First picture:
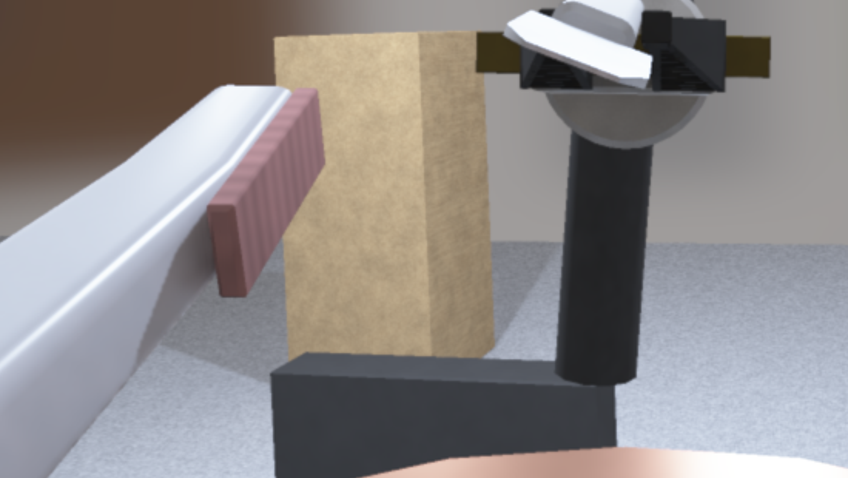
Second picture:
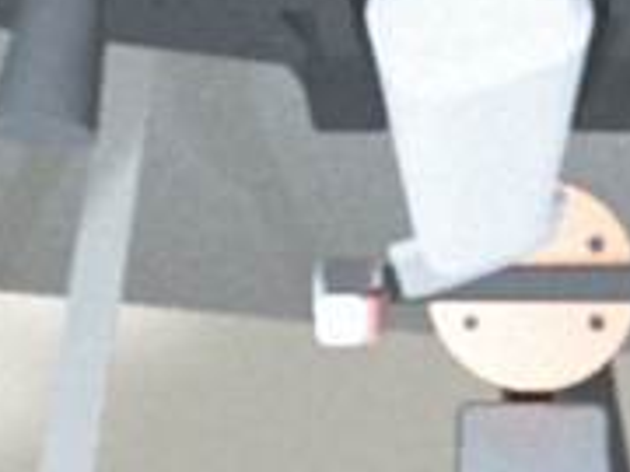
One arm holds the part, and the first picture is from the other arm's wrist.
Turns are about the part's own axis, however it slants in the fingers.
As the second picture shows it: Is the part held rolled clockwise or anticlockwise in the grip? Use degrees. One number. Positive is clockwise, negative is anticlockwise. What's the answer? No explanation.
-20
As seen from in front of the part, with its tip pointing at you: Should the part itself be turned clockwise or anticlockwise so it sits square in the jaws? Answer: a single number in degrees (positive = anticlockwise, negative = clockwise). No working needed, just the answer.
+20
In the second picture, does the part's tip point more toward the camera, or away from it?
Away
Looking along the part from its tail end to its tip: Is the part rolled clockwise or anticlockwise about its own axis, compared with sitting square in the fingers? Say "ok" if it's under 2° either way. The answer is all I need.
Anticlockwise
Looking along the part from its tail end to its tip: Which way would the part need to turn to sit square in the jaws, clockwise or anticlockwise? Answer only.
Clockwise
